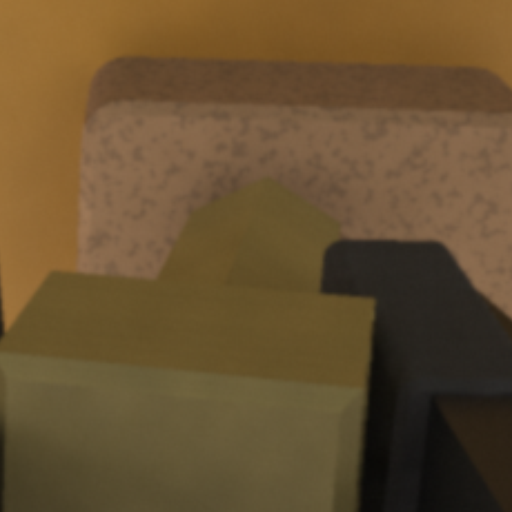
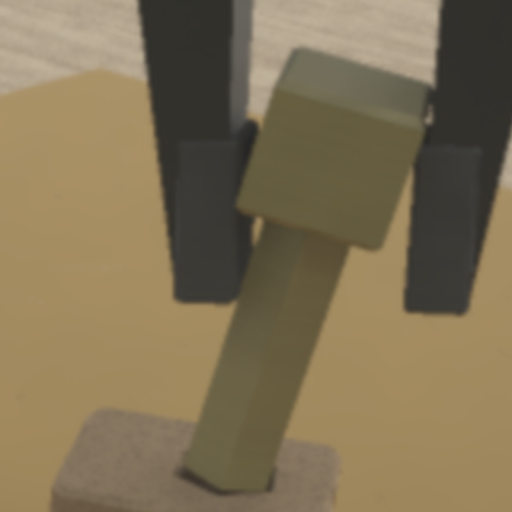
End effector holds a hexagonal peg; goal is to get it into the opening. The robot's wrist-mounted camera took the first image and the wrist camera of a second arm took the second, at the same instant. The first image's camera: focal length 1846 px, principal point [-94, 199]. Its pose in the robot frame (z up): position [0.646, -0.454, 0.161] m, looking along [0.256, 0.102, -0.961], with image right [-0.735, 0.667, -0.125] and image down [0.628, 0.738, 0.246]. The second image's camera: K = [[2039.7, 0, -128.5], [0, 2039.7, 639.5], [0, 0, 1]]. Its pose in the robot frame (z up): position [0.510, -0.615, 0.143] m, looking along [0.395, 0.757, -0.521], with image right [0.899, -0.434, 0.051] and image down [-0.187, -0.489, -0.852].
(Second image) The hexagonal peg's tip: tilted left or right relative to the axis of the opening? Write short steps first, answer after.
Tip at [227, 468]
50 mm back along its center line: [348, 110]
If it were straight, that would be at [286, 97]
The difference has a component of 63.6 px right
At about 8.42 px/mm, that's 63.6 / 8.42 = 7.6 mm
Its rear end leans asin(7.6 / 50) = 9° that way, so its tip points left
Final answer: Left
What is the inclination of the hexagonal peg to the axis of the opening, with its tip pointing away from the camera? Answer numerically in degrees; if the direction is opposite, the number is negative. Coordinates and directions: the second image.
1
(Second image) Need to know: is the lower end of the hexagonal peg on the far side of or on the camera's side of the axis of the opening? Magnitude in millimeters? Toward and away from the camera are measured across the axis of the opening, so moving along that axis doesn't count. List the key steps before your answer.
The second image: tip at [227, 468], opening at [226, 471]
The first image: tip at [263, 257], opening at [263, 284]
Let g be the gap along the axis, d the offset away from the second image's camera, and s the offset to the right in the second image
s ≈ 0.1 mm
In the second image it looks 0.5 mm out along the axis: 0.9 g + 0.43 d = 0.5
In the first image it looks -2.0 mm out along the axis: 0.3 g + 0.94 d - 0.16 s = -2.0
Solving: g = 1.8 mm, d = -2.7 mm
Final answer: Camera's side, 2.7 mm
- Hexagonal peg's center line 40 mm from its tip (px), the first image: [196, 447]
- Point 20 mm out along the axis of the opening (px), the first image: [281, 370]
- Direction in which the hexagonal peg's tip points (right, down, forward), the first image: [0.27, -0.24, 0.93]
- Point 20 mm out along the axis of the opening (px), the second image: [248, 334]
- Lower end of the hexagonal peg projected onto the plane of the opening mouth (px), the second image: [225, 480]
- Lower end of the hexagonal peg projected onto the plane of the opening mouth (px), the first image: [261, 251]
